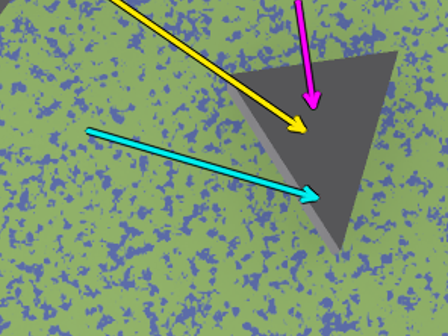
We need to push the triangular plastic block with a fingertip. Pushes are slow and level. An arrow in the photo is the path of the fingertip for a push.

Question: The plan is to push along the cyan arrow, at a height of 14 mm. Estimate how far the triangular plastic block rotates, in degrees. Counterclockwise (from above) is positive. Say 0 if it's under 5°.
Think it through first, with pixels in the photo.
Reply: The push goes from (88, 130) to (315, 197).
In the photo, it goes mostly right.
The center of mass is at (318, 131).
The push's line passes below the center of mass.
Pushing right, below the center of mass, turns it counterclockwise.
Answer: 26
